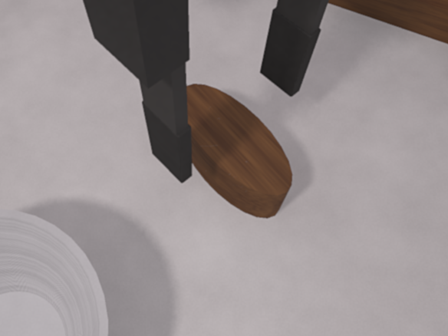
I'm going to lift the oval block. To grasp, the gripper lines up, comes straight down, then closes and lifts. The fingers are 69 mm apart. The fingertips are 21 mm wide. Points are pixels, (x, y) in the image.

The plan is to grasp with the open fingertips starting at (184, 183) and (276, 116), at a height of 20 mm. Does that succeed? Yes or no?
Yes
